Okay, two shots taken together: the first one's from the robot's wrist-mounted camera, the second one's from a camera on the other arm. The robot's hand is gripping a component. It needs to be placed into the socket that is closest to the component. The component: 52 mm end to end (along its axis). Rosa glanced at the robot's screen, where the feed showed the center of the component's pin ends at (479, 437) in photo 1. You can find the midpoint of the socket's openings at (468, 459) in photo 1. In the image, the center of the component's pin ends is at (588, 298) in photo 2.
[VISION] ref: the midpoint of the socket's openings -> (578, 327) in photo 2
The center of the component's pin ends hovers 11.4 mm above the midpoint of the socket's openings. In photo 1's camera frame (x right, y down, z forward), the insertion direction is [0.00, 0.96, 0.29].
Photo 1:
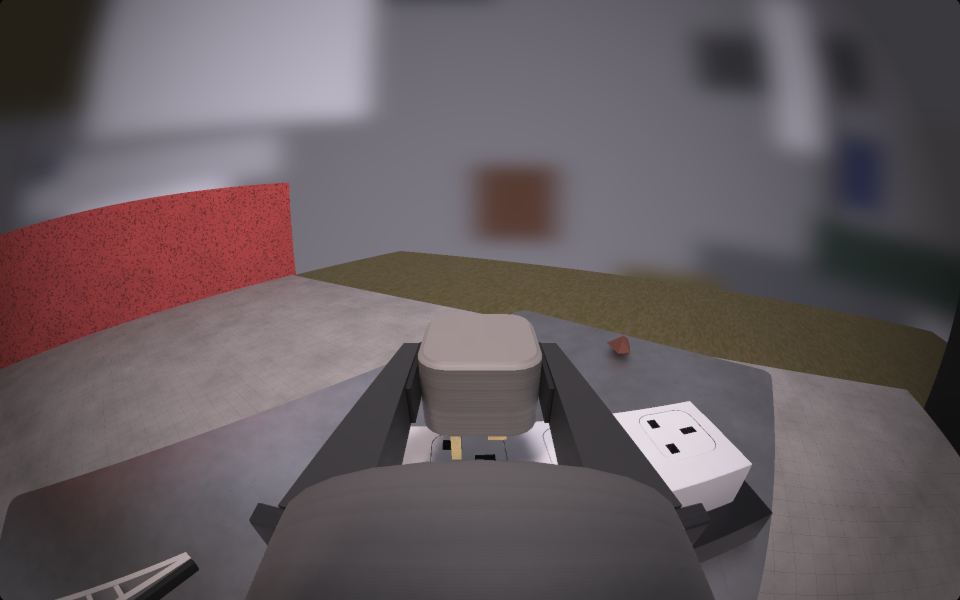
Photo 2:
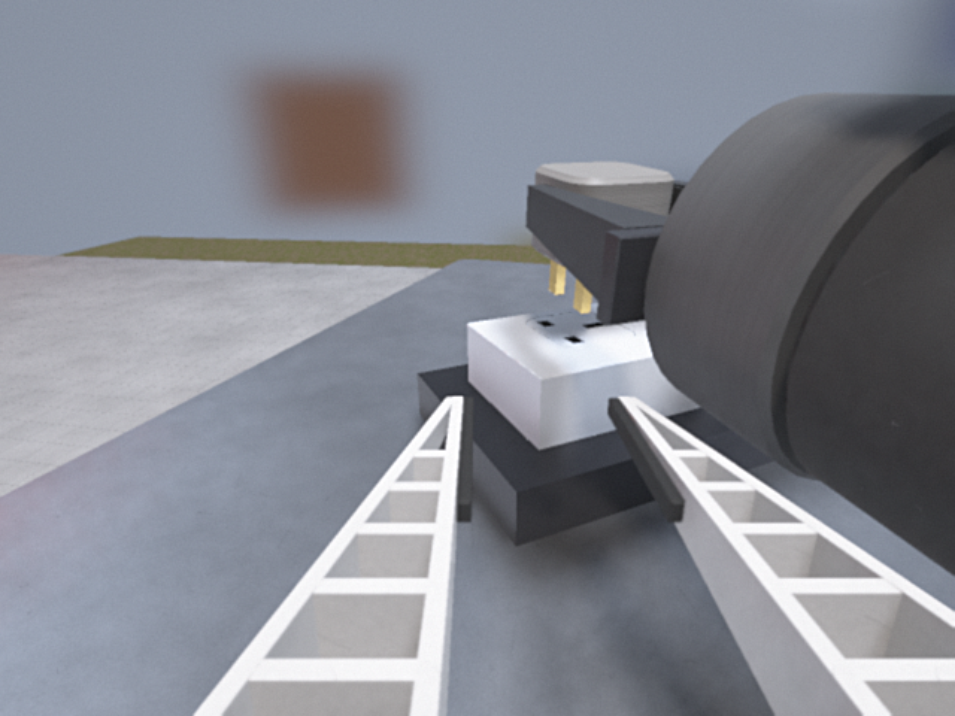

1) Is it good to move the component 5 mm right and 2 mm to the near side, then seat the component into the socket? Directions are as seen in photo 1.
No. That move goes the wrong way. Tilt the component's back end 4° to the far side, pivoting on its tip. Roll it 4° counterclockwise, as seen from its back end. Move the component 5 mm left and 2 mm to the near side. Then slide it straight in.
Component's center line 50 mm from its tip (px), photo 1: (479, 338)
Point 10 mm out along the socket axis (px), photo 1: (468, 443)
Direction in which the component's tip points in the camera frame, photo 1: [0.00, 0.93, 0.36]
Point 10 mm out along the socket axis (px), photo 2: (580, 305)
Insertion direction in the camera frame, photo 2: [0.02, 0.92, 0.38]
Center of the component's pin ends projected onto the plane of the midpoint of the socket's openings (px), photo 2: (586, 324)
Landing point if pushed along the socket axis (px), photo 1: (480, 456)

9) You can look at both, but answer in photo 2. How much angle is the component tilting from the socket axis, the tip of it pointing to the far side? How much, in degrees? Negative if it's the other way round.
+4

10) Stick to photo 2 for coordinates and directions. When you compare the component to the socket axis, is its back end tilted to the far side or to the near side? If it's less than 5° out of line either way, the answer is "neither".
neither

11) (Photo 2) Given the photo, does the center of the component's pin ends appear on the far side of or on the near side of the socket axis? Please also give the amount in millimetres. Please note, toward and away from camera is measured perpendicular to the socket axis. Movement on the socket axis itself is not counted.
Far side, 4 mm

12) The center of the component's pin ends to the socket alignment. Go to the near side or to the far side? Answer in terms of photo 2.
Near side
